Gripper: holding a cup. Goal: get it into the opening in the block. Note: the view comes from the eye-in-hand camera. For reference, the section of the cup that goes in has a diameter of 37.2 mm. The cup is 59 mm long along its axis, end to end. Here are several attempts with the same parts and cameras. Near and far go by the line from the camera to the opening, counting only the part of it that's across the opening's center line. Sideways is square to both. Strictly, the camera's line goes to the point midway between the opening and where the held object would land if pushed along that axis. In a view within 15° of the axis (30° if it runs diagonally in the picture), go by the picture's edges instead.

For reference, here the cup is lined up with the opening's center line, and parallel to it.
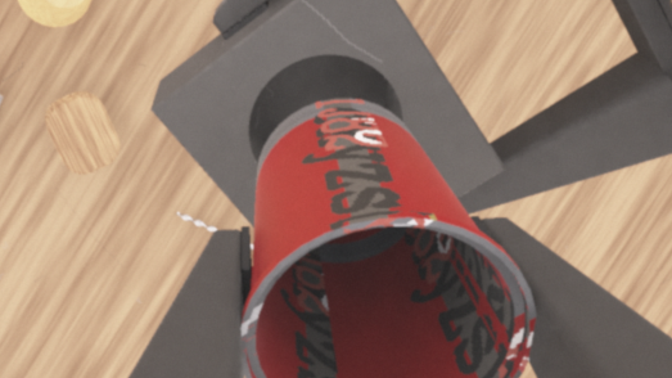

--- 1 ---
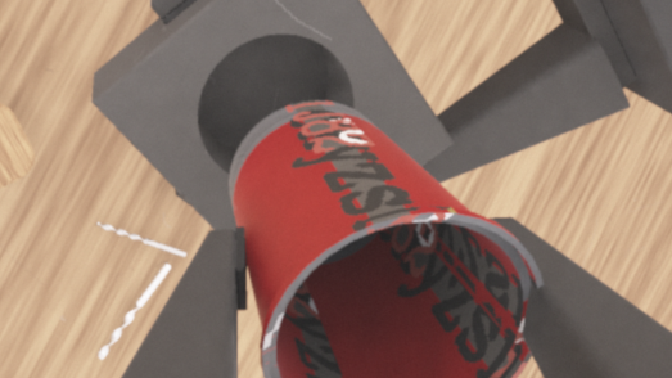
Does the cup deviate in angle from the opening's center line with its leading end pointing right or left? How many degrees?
0 degrees
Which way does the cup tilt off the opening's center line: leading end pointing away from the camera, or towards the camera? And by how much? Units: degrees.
0 degrees
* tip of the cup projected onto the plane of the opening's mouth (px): x=285, y=138
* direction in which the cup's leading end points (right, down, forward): [-0.15, -0.45, 0.88]

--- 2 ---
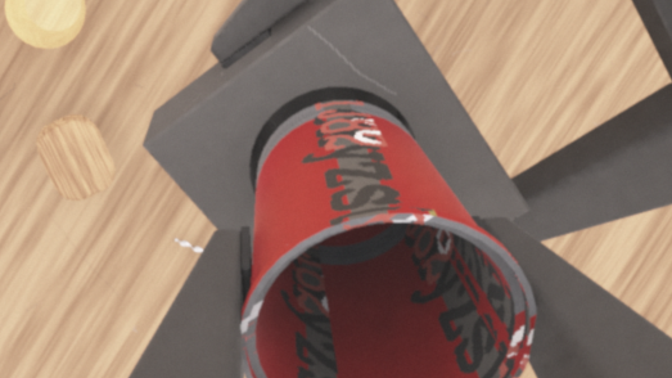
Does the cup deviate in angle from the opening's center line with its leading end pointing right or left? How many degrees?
0 degrees
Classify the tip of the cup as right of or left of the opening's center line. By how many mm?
right, 0.4 mm
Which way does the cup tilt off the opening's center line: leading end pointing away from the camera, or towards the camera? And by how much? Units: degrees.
0 degrees
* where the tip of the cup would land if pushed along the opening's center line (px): x=333, y=162
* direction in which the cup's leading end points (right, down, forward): [0.01, -0.46, 0.89]

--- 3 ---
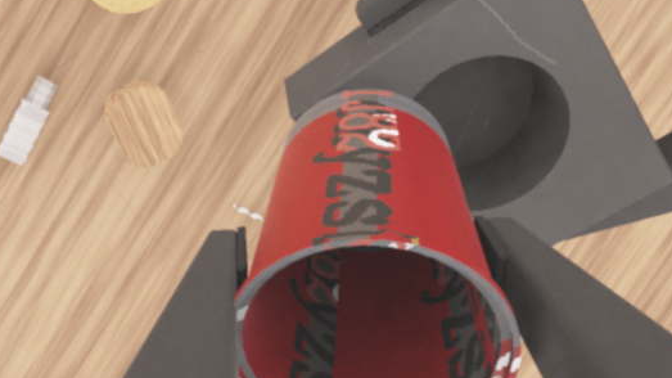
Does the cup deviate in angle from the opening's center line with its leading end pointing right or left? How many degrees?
right, 9 degrees
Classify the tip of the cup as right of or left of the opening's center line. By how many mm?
left, 26.0 mm
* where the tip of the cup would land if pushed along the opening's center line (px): x=357, y=144
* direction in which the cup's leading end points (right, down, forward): [0.15, -0.55, 0.82]

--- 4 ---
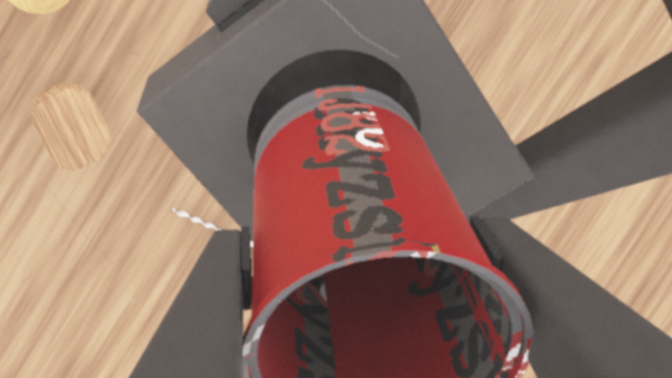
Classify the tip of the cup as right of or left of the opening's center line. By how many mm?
left, 0.8 mm
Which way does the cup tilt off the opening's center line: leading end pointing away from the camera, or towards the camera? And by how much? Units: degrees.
towards, 6 degrees
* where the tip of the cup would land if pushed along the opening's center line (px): x=332, y=145
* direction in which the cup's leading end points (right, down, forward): [0.00, -0.58, 0.82]

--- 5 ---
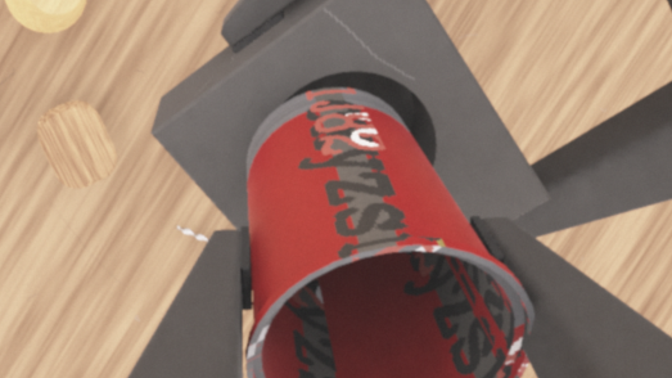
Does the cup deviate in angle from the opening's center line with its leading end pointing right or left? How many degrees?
left, 1 degree
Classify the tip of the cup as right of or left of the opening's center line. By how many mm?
left, 4.9 mm
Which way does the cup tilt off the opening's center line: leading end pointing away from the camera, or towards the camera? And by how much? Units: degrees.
towards, 7 degrees
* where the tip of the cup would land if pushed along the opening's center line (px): x=325, y=154
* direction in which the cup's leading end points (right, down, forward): [-0.05, -0.56, 0.83]
